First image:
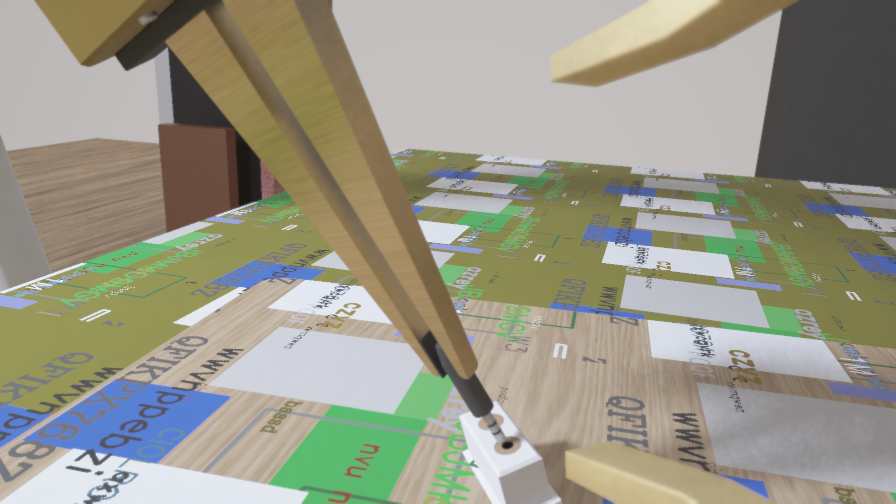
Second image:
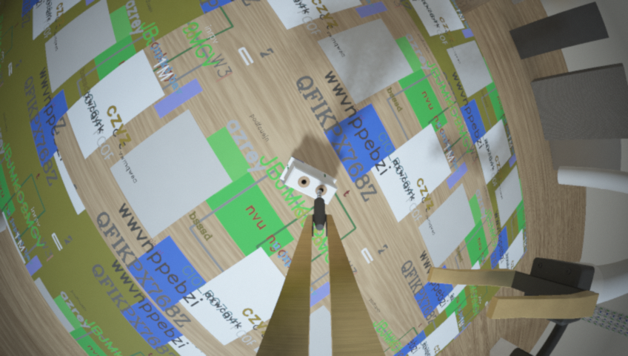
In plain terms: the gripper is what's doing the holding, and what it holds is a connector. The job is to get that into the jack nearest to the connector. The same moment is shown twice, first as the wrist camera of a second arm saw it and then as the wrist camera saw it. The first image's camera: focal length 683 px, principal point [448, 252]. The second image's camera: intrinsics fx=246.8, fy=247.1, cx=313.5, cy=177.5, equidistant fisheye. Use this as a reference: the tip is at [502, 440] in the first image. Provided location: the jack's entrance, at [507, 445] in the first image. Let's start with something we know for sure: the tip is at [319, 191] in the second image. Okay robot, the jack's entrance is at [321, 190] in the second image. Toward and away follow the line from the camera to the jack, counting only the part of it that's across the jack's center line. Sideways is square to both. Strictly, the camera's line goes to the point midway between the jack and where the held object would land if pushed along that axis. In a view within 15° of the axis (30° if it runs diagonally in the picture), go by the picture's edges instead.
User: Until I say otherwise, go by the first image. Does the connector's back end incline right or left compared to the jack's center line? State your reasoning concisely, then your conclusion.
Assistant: Tip at [502, 440]
20 mm back along its center line: [474, 395]
If it were straight, that would be at [489, 390]
The difference has a component of 15.4 px left
At about 3.14 px/mm, that's 15.4 / 3.14 = 4.9 mm
Its back end leans asin(4.9 / 20) = 14° that way, so its tip points right
=> left
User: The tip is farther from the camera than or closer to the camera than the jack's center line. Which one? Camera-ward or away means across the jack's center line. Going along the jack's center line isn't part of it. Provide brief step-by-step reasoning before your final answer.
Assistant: The first image: tip at [502, 440], jack at [507, 445]
The second image: tip at [319, 191], jack at [321, 190]
Let g be the gap along the axis, d the offset away from the first image's camera, and s the offset to the right in the first image
s ≈ -1.3 mm
In the first image it looks 1.9 mm out along the axis: 0.79 g + 0.61 d = 1.9
In the second image it looks 0.0 mm out along the axis: 0.4 g - 0.86 d - 0.31 s = 0.0
Solving: g = 1.5 mm, d = 1.2 mm
=> farther
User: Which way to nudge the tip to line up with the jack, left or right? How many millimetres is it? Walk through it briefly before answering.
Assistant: Tip at [502, 440], jack at [507, 445]
Gap along the axis ≈ 1.5 mm
Pushed straight in, it lands at [503, 444]
Its miss has a component of 4.0 px left
Scale that way ≈ 3.04 px/mm
Offset = 4.0 / 3.04 = 1.3 mm
=> right, 1.3 mm
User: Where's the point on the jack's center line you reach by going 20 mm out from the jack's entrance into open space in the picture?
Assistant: [494, 395]
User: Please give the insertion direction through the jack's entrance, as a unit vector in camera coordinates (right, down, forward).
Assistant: [0.24, 0.90, 0.36]
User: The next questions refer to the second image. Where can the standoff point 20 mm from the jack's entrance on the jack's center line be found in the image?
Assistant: [326, 200]
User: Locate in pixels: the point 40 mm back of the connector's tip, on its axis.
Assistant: [319, 225]
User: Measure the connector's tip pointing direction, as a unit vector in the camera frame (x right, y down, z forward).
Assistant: [0.01, -0.47, 0.88]
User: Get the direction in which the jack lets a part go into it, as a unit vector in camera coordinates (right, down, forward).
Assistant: [-0.16, -0.31, 0.94]
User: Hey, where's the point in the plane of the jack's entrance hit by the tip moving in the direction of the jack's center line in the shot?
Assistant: [318, 190]
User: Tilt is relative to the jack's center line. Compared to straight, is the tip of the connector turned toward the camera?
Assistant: Yes
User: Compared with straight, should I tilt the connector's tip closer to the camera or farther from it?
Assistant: Farther from the camera.
